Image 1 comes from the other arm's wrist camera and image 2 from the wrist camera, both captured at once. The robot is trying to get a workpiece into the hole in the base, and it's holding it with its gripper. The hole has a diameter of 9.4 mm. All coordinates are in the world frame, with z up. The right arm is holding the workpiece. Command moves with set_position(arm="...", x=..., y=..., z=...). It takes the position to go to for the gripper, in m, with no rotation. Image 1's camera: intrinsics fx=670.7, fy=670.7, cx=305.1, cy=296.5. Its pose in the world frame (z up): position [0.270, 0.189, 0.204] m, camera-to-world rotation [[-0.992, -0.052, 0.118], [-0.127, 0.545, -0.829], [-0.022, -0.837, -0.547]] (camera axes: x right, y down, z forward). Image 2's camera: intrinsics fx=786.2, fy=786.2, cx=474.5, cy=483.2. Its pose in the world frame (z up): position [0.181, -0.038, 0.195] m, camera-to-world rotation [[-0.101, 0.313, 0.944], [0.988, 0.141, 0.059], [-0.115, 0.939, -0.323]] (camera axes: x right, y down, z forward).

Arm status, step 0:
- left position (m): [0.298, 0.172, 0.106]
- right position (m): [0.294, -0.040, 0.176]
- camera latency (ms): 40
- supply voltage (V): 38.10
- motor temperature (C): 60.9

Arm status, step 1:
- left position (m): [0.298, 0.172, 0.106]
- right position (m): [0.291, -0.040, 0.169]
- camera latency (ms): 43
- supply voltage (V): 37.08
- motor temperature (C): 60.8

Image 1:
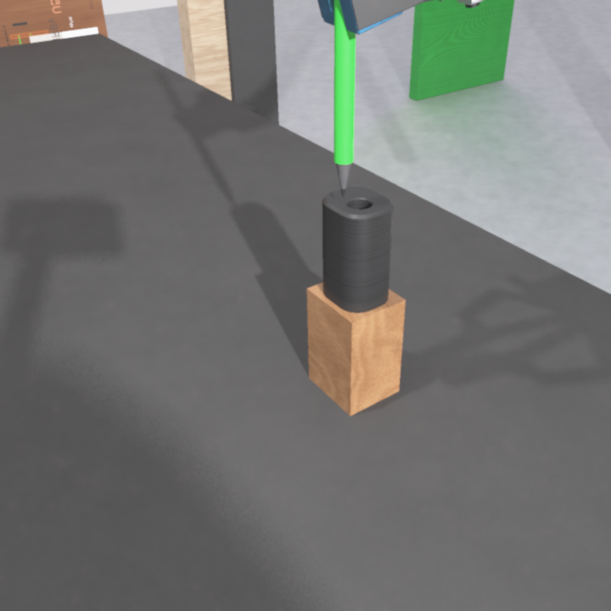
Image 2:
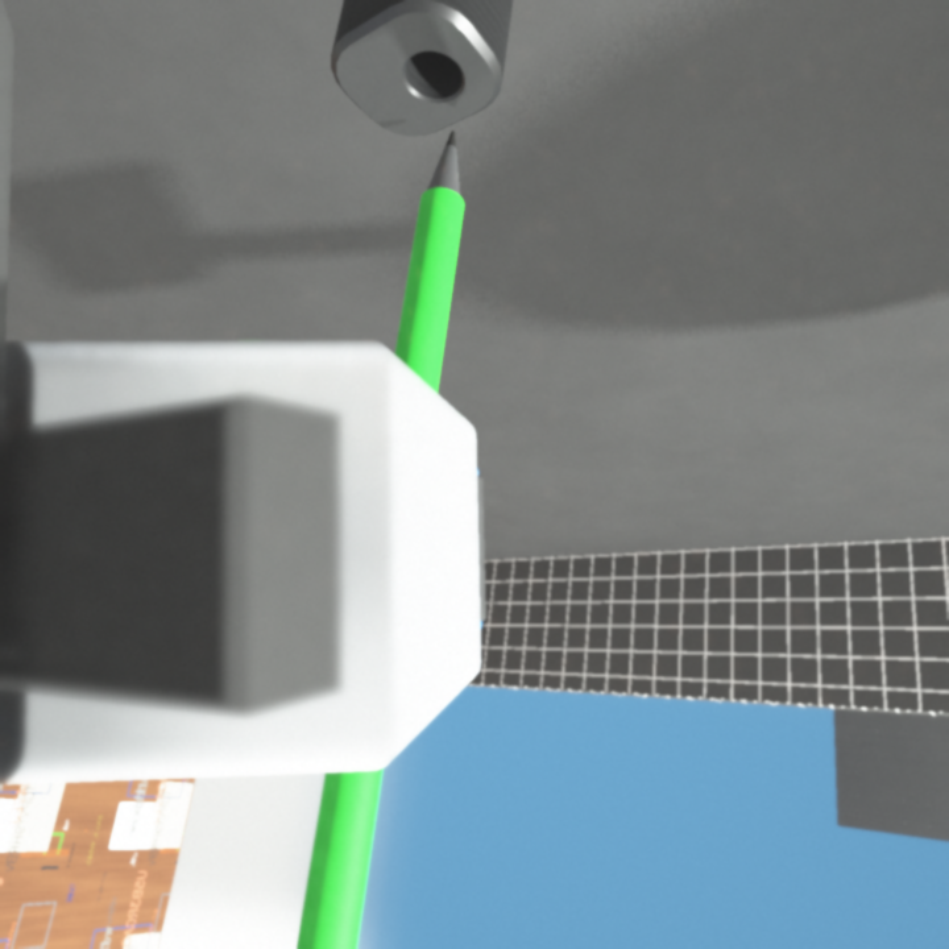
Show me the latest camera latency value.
43 ms
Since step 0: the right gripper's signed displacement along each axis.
[-0.003, 0.000, -0.007]
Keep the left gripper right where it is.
set_position(arm="left", x=0.298, y=0.172, z=0.106)
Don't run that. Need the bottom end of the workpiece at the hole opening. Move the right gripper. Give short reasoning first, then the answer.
Now at [0.291, -0.040, 0.169]
Move by [-0.006, -0.004, -0.005]
x: 0.291 - 0.006 = 0.285
y: -0.040 - 0.004 = -0.044
z: 0.169 - 0.005 = 0.164
So: set_position(arm="right", x=0.285, y=-0.044, z=0.164)
